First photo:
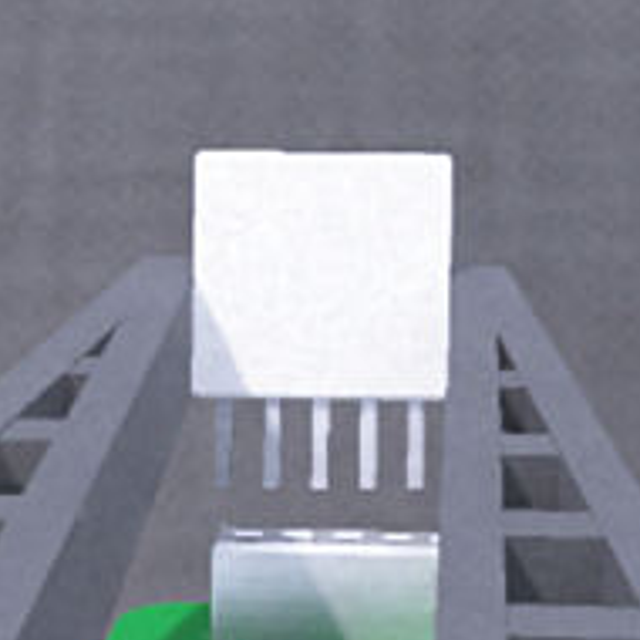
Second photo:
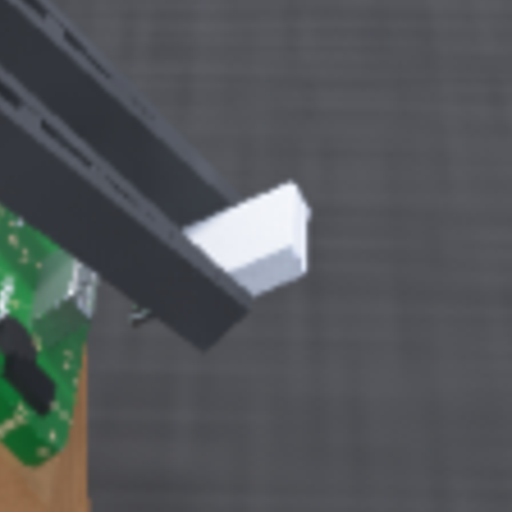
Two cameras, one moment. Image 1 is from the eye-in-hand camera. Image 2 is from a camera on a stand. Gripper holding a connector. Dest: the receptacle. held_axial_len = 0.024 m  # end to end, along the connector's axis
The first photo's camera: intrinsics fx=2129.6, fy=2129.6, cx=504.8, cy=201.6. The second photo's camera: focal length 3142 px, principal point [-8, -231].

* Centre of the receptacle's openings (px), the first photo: [347, 538]
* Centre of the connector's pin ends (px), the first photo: [319, 488]
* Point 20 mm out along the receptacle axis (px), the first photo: [352, 255]
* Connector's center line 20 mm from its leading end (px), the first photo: [324, 216]
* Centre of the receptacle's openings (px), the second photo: [89, 272]
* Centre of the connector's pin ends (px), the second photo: [135, 297]
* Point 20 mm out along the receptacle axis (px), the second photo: [204, 187]
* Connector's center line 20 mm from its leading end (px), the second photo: [270, 239]
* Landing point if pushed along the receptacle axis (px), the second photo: [126, 303]
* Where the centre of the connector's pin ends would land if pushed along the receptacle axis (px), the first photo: [319, 508]
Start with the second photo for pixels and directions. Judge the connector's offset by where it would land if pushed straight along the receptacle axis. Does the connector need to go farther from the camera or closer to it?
Closer to the camera, by 4.8 mm.
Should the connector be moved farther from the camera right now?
No
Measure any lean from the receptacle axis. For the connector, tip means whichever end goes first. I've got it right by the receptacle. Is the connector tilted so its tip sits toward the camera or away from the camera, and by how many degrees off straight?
Tip toward the camera, 5°
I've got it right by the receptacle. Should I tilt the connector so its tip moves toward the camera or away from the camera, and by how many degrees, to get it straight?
Tip away from the camera, 5°
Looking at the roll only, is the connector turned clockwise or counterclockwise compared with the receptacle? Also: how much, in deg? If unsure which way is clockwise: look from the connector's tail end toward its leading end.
0 degrees
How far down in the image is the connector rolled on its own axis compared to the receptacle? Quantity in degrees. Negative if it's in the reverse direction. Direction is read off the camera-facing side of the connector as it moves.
0
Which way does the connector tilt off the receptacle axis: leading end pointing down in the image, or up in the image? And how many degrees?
Up, 12 degrees
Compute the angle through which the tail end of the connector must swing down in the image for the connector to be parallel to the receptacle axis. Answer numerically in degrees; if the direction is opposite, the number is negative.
-12
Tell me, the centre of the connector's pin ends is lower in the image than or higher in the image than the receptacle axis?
Lower
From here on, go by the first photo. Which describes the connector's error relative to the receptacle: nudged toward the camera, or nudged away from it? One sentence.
It's nudged away from the camera.
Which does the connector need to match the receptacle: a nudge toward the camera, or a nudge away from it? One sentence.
It needs a nudge toward the camera.
